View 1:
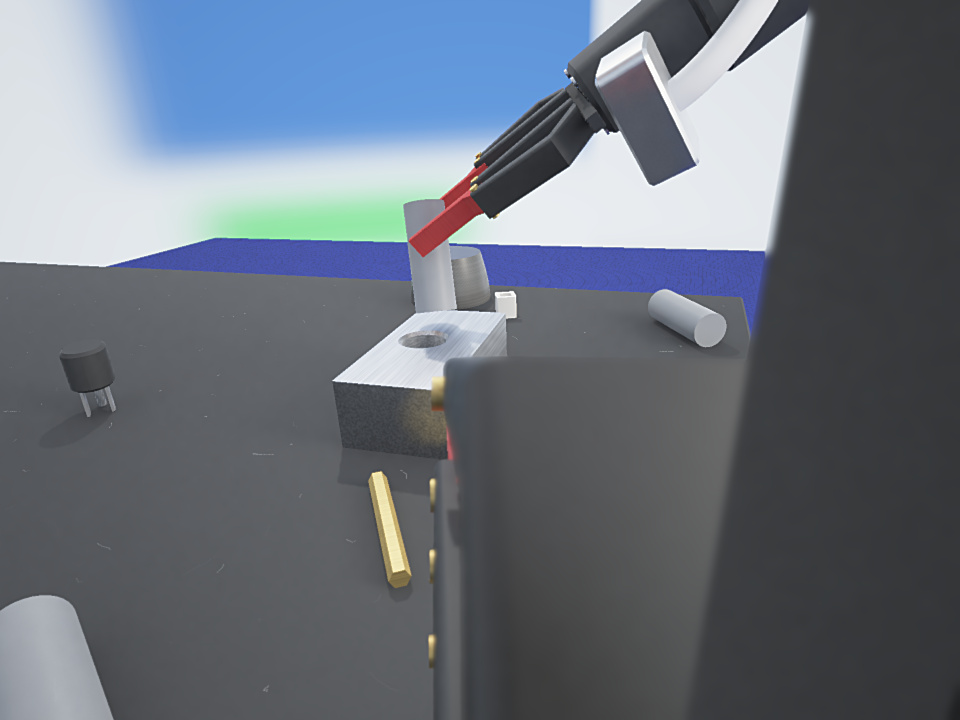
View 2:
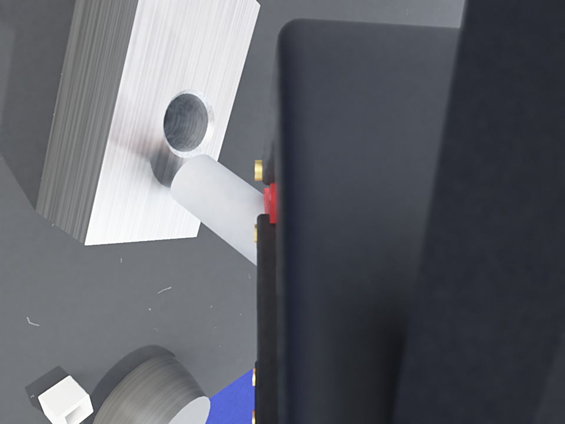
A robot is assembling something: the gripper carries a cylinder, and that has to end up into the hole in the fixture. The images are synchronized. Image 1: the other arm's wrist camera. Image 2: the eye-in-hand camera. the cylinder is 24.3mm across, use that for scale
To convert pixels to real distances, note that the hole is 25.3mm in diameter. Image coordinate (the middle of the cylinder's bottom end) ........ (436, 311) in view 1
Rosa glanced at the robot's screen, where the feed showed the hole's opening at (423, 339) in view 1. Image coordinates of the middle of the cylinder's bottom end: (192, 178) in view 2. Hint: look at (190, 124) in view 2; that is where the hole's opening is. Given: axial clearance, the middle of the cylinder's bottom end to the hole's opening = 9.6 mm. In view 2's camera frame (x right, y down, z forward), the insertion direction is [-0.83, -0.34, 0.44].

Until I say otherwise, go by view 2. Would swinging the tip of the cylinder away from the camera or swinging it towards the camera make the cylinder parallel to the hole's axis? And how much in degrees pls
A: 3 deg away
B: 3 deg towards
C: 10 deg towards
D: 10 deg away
D
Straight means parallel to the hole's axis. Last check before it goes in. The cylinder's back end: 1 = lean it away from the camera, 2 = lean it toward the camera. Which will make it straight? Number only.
2
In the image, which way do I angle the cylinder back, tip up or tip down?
Tip down
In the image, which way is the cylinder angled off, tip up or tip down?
Tip up
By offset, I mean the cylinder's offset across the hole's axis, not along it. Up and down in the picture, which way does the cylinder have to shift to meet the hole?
Up
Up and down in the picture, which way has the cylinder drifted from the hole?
Down
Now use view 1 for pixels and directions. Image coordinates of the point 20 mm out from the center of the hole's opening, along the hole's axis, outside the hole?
(420, 305)
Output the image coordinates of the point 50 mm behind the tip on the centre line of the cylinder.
(426, 226)
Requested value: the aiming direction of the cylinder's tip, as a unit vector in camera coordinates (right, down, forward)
[0.11, 0.99, 0.09]
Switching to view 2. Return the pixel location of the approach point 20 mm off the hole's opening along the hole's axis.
(225, 135)
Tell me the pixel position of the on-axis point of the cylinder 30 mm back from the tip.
(245, 218)
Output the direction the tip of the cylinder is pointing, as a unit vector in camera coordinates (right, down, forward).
[-0.78, -0.57, 0.25]
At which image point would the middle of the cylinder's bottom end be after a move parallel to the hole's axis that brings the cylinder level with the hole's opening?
(177, 172)
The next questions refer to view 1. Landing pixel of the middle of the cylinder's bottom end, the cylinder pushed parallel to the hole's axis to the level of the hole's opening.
(437, 326)
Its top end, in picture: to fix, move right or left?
right
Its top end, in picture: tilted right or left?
left
